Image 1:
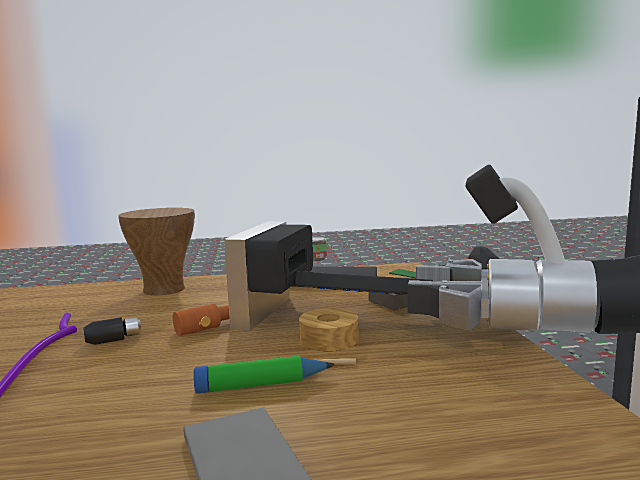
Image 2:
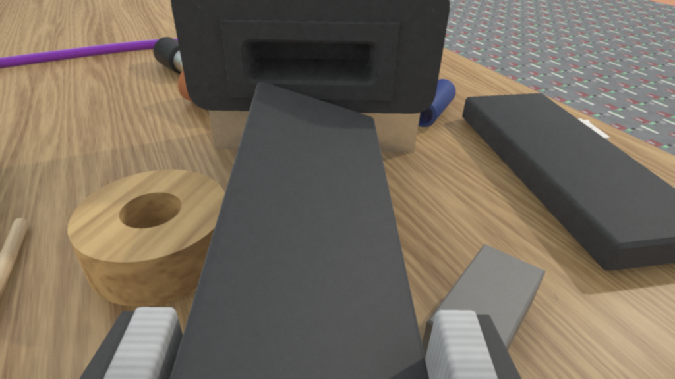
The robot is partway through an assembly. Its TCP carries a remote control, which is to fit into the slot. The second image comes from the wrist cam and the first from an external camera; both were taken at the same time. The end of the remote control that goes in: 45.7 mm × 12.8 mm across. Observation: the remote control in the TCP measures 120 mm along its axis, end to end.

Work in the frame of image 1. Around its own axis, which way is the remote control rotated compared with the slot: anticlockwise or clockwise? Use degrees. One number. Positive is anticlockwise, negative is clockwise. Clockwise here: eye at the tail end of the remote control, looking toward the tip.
-19
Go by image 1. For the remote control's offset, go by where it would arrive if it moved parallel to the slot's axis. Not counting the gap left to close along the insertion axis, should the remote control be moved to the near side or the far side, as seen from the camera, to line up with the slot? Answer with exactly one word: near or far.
near
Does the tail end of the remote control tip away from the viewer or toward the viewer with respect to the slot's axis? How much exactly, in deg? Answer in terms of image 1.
away, 1°
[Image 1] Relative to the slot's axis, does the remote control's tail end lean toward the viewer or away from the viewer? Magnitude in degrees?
away, 1°
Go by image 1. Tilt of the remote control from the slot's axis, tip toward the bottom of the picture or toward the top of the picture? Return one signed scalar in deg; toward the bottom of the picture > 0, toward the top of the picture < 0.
-1
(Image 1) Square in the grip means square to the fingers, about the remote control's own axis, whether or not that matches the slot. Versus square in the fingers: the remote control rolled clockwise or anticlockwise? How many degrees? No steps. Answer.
clockwise, 19°
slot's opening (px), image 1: (298, 260)
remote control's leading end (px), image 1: (302, 279)
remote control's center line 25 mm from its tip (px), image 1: (328, 281)
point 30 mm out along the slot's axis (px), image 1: (329, 261)
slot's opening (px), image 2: (310, 63)
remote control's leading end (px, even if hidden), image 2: (313, 113)
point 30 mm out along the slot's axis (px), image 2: (306, 96)
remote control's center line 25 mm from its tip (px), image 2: (312, 146)
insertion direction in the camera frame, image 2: [0.00, -0.58, 0.82]
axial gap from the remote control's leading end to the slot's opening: 2.8 mm
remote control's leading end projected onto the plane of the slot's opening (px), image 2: (313, 109)
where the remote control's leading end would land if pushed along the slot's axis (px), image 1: (299, 279)
